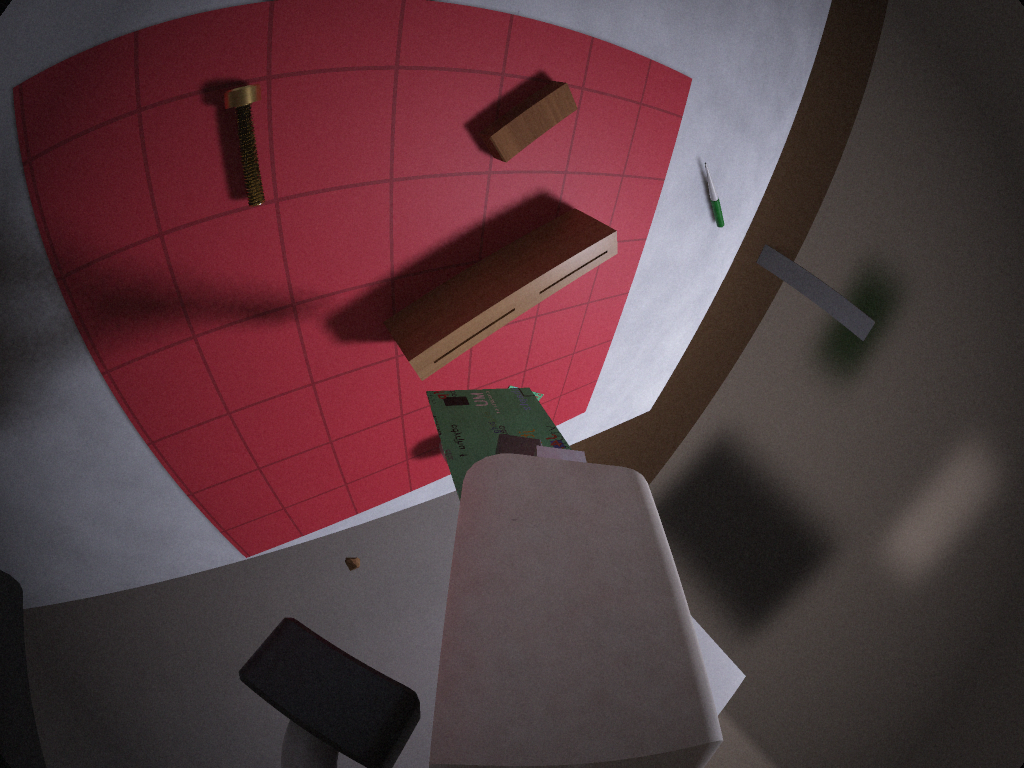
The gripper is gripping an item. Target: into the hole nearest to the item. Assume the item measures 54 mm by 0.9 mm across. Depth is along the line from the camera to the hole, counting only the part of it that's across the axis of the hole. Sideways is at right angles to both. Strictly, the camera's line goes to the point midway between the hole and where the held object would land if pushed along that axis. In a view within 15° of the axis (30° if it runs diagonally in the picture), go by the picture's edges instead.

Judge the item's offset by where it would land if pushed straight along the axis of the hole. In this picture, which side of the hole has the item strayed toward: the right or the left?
It has strayed toward the left.
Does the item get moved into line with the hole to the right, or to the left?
right
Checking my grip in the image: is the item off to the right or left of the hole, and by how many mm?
Left, 17.1 mm
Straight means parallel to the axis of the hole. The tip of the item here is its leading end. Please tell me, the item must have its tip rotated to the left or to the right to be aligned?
To the left.
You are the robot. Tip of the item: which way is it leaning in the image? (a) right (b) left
a
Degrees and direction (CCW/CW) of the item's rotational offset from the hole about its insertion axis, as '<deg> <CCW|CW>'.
31 CW
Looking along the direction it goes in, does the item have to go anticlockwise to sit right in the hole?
Yes
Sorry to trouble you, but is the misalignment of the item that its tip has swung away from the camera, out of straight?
Yes
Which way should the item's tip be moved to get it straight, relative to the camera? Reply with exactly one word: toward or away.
toward
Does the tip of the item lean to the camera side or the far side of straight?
It leans to the far side, by 18°.
